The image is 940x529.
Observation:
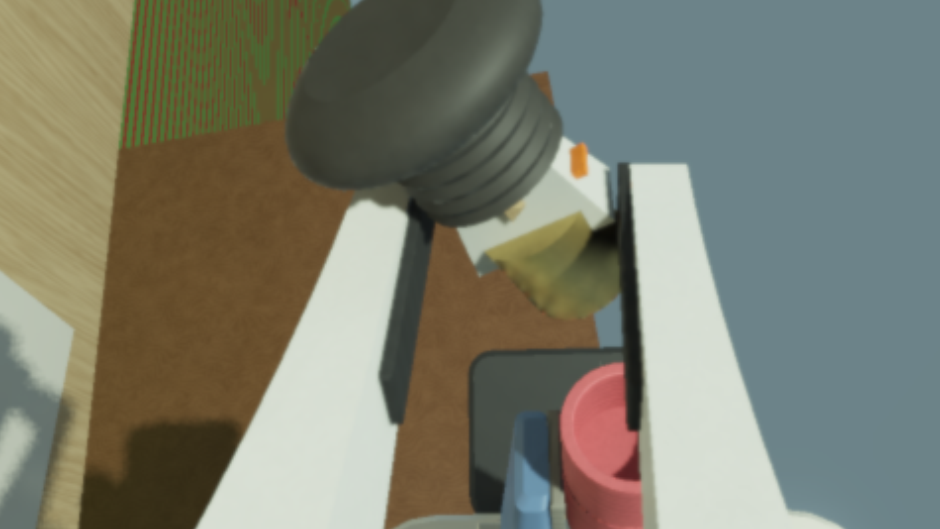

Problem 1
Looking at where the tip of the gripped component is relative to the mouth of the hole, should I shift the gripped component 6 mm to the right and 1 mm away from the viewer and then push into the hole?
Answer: Not yet. Swing the gripped component's back end 29° to the right, pivoting on its tip. Then make that move, and guide it straight in.

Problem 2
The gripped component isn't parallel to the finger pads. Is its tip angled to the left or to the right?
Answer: right
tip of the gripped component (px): (584, 269)
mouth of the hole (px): (630, 424)
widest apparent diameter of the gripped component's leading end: 116 px
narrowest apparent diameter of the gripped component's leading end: 80 px
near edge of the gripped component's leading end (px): (582, 318)
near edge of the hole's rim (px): (630, 479)
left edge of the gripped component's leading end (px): (535, 283)
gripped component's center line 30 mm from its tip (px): (438, 98)
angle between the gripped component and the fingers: 90°

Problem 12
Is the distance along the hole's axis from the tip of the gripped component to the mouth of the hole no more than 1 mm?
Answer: no
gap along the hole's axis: 35 mm
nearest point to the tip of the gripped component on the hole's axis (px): (638, 262)
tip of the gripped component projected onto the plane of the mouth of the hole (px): (585, 430)
